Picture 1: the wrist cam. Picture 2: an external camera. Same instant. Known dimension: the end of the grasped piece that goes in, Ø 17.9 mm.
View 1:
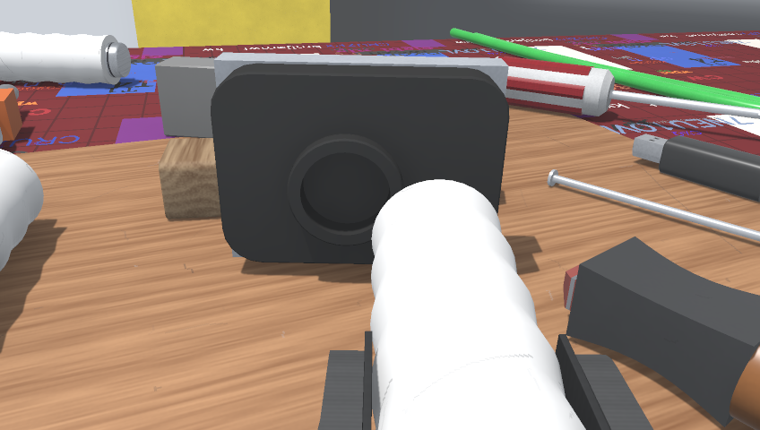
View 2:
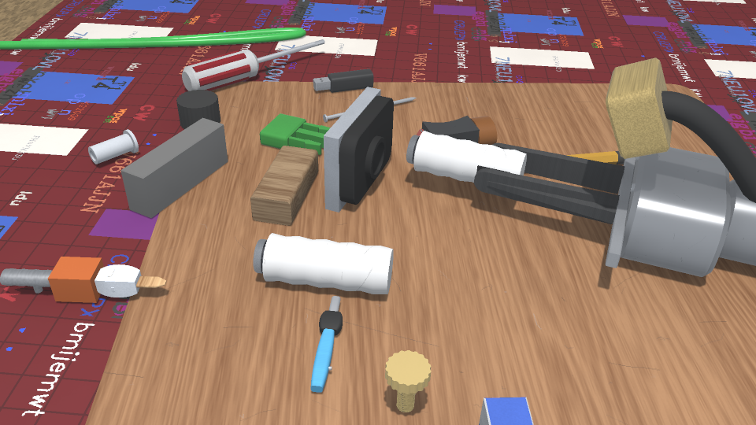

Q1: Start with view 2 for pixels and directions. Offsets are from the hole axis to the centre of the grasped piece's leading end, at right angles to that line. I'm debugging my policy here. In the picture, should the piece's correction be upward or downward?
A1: Downward

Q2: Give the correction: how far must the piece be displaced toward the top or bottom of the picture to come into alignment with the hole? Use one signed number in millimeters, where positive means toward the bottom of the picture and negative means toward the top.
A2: +10.1 mm

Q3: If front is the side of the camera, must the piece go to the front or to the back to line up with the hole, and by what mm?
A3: To the front, 15.9 mm.
